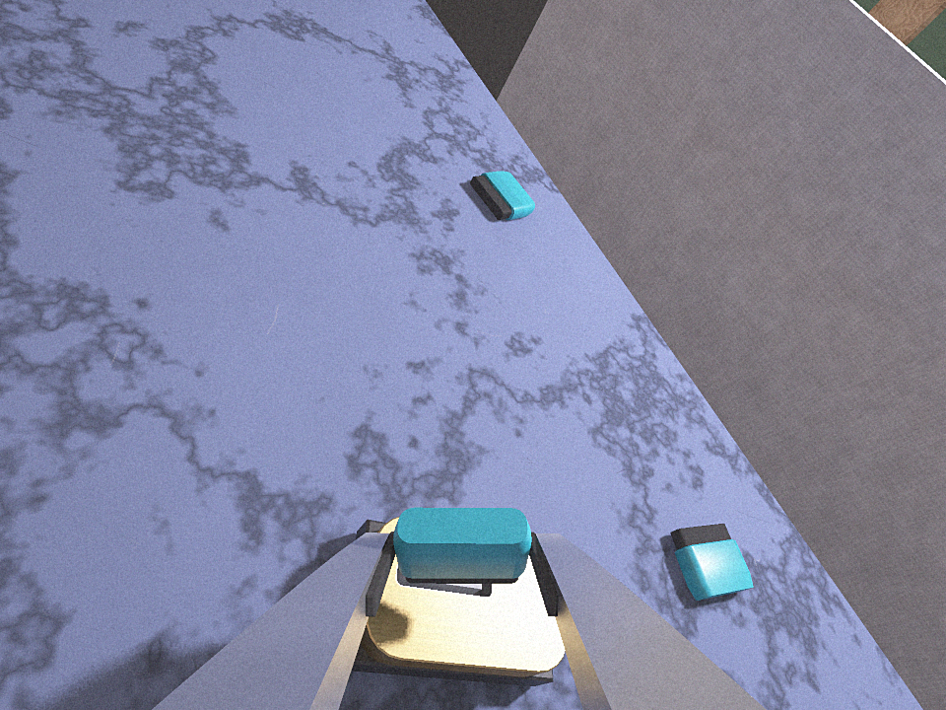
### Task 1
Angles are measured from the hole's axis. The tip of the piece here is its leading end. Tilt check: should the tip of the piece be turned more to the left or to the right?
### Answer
left

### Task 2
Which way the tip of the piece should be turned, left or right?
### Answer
It should be turned to the left.

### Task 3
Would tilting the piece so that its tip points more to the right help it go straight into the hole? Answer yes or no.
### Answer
no

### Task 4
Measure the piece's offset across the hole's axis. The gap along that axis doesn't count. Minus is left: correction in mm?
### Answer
2.9 mm

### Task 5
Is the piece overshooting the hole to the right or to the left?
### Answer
left

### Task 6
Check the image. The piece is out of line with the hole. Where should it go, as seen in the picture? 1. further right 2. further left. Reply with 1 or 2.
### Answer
1

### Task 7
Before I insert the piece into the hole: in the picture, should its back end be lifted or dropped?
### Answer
Dropped

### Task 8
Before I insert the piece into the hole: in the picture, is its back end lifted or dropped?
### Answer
Lifted

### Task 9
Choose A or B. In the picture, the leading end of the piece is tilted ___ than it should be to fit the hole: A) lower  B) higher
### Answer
A

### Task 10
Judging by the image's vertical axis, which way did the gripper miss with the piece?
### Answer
Down

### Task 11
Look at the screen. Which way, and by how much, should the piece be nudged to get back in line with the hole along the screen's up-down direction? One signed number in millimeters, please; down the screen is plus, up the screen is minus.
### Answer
-2.9 mm

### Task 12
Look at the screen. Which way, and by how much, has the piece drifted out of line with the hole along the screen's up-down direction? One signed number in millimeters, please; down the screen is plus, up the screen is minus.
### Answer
+2.9 mm
